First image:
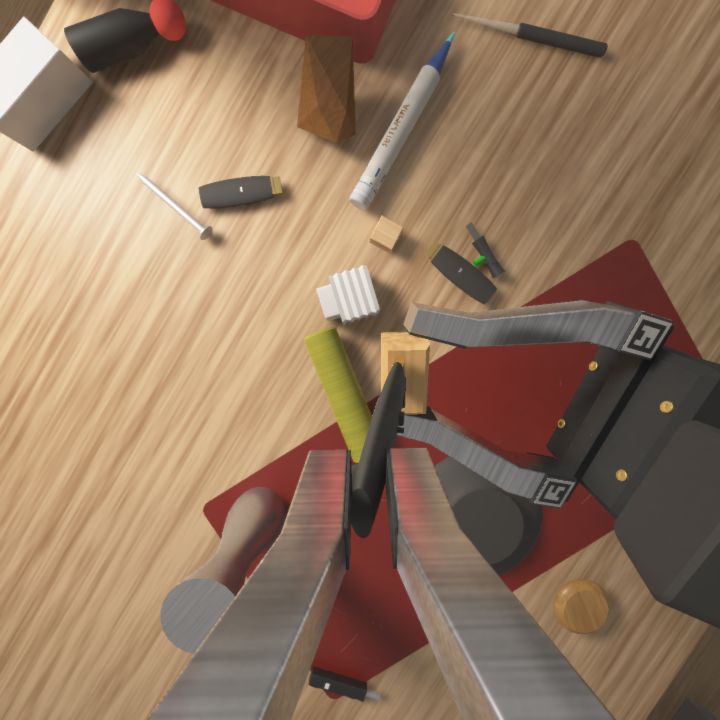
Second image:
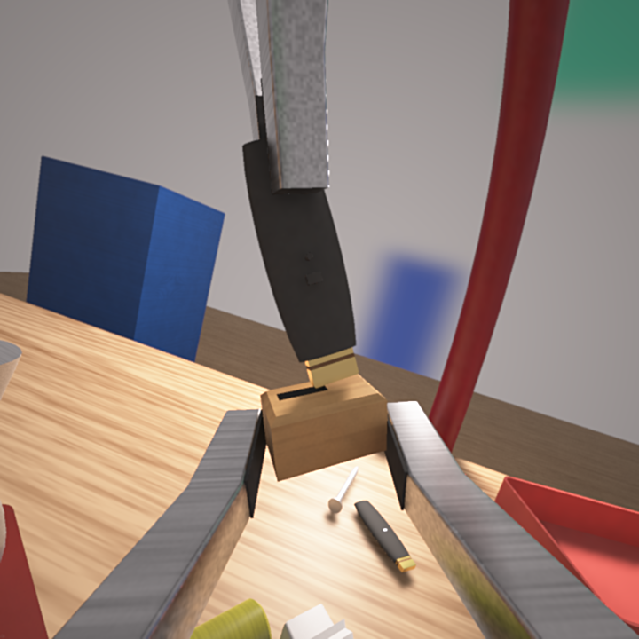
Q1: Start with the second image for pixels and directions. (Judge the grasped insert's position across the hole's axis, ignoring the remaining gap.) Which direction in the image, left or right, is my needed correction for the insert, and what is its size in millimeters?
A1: Left, 9 mm
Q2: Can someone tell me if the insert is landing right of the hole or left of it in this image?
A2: It's landing right of it.
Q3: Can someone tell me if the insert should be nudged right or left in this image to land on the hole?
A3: It should be nudged left.
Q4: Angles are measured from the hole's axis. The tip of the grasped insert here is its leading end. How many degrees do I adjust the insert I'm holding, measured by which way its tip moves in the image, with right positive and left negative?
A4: -10°
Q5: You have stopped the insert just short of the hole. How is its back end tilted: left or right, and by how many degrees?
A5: Left, 10°
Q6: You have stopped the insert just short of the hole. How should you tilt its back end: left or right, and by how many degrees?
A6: Right, 10°
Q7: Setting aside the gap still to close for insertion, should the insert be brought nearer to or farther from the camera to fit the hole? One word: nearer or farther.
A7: nearer
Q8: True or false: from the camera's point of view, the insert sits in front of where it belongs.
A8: False
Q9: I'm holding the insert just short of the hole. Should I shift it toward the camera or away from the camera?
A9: I should shift it toward the camera.
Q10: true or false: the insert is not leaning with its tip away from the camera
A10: true
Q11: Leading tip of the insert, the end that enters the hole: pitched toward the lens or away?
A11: Toward the lens
